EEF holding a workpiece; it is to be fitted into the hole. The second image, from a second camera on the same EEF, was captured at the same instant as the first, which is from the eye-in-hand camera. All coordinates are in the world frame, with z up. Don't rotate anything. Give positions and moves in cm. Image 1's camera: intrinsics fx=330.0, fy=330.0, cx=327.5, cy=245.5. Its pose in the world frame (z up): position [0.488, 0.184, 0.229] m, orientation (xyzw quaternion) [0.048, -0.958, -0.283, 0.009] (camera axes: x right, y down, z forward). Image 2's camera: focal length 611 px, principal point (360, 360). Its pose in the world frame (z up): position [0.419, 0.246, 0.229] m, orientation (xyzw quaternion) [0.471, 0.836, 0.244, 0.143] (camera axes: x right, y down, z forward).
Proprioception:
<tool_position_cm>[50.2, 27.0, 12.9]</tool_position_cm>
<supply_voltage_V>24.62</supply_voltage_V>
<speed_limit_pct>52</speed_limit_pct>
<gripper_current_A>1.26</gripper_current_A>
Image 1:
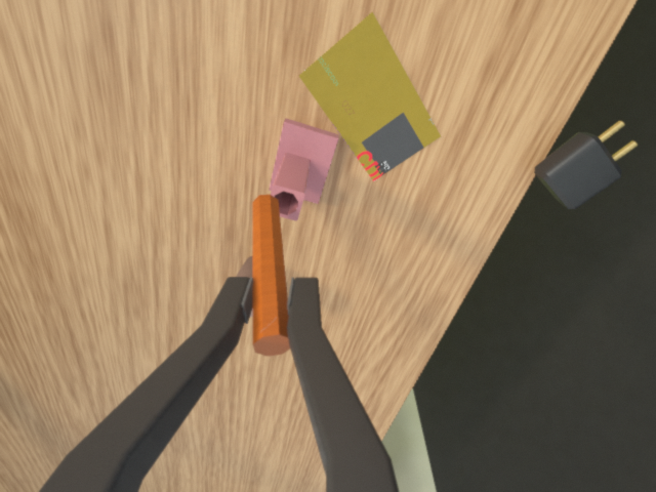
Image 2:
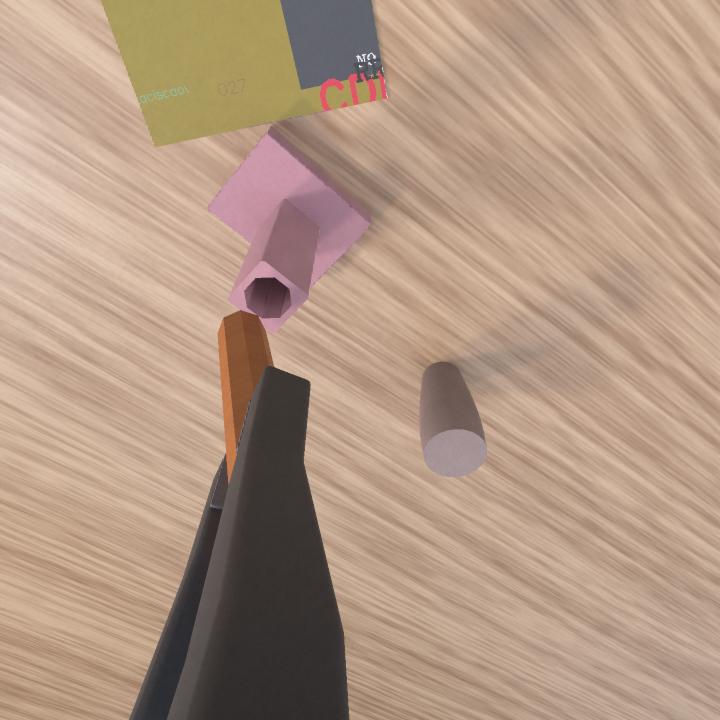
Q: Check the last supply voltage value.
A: 24.62 V
